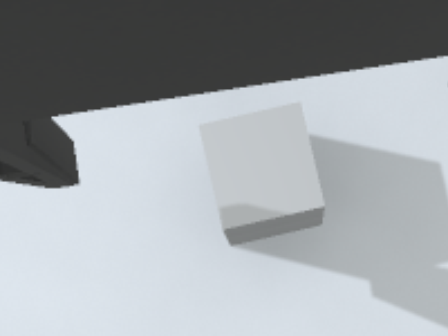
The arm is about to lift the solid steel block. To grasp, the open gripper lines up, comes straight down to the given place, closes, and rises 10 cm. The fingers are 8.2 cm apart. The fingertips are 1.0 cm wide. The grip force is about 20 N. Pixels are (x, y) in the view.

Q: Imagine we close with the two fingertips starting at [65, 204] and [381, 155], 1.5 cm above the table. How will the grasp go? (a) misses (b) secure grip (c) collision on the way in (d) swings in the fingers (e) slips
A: b
